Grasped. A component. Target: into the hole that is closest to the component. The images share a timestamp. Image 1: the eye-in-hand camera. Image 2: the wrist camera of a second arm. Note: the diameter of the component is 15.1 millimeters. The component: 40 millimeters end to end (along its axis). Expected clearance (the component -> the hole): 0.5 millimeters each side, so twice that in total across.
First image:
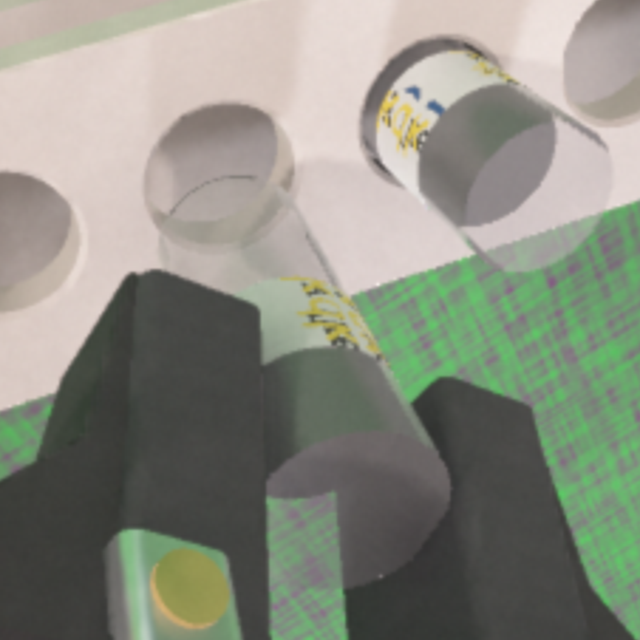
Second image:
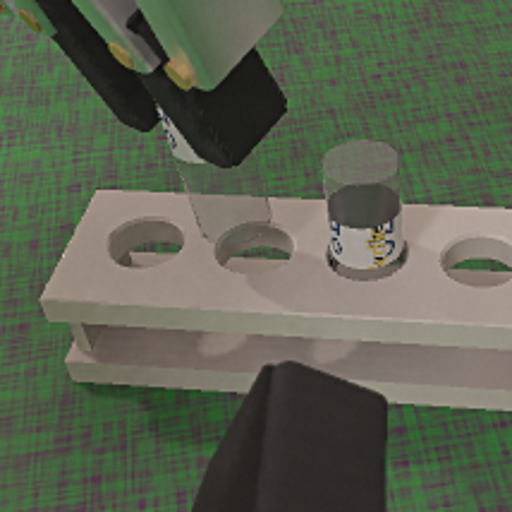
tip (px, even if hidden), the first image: (230, 239)
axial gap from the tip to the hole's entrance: 7.8 mm
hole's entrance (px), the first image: (224, 179)
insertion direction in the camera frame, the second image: [0.03, 0.65, 0.76]
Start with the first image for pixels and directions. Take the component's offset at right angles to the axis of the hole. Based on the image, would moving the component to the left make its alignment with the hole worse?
Yes
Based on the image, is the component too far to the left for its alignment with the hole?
Yes
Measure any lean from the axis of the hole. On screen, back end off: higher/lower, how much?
Lower, 2°
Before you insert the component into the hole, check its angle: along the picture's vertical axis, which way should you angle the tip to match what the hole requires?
Down
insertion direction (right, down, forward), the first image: [-0.28, -0.51, 0.81]
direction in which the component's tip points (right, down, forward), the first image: [-0.20, -0.55, 0.81]
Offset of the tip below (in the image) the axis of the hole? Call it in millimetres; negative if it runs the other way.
2.9
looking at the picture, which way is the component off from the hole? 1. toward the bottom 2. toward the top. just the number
1
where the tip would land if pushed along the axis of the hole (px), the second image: (242, 254)
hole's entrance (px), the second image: (255, 247)
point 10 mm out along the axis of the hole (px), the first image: (253, 220)
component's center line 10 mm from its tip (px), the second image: (224, 183)
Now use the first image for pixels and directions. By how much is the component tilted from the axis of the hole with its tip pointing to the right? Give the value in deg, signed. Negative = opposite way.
5
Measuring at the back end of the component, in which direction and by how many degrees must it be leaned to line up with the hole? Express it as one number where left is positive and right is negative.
-5°
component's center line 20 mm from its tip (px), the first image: (279, 352)
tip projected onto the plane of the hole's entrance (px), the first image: (209, 206)
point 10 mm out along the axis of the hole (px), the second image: (248, 208)
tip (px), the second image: (236, 224)
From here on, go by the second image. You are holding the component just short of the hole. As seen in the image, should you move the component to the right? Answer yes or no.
Yes
